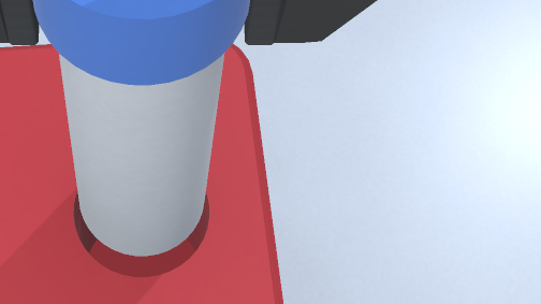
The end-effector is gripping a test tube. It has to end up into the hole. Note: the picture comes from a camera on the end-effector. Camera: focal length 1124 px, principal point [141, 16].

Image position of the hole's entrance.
[141, 210]
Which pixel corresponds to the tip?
[141, 198]
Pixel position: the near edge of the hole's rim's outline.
[142, 277]
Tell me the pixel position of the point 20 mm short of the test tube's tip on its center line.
[141, 119]
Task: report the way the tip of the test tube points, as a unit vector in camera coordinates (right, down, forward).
[0.00, 0.50, 0.87]
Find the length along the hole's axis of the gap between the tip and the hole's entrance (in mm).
2.2
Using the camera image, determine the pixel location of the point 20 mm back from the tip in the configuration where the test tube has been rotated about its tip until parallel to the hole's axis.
[140, 119]
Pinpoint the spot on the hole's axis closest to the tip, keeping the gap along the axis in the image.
[141, 203]
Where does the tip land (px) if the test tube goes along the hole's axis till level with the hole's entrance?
[141, 205]
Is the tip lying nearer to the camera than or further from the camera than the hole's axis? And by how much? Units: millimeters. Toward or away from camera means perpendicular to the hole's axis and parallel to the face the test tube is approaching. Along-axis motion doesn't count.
0.6 mm further
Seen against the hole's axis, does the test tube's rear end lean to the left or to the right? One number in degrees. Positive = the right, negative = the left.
0.3
